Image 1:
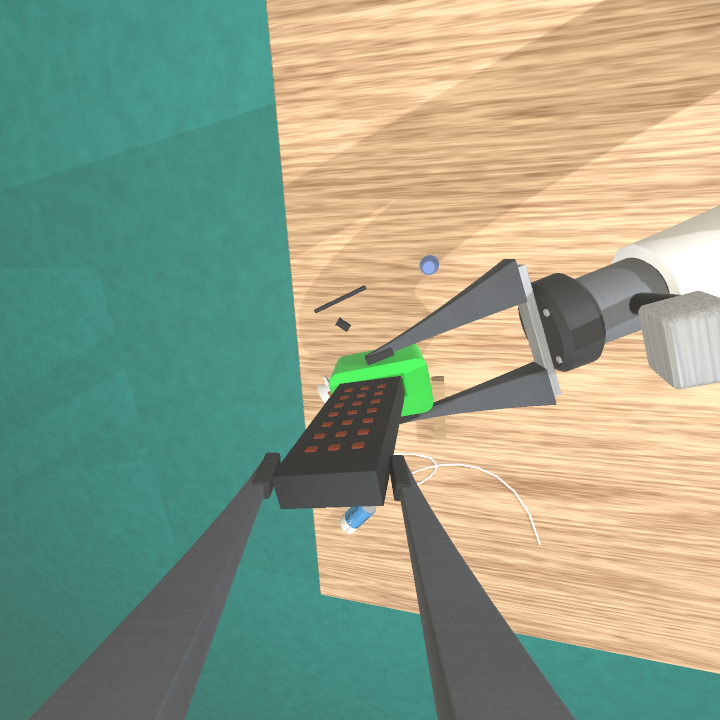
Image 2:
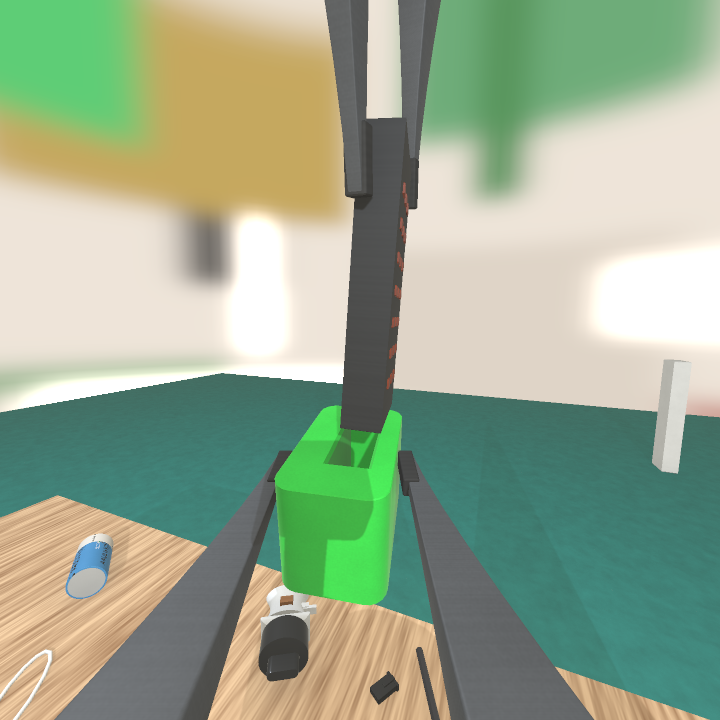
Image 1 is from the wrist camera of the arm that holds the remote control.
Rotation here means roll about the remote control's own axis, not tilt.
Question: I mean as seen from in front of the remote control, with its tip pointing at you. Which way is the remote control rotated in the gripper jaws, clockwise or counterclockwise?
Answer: clockwise

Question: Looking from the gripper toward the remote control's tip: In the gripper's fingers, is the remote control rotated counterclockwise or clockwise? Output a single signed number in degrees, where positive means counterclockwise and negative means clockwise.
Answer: 14
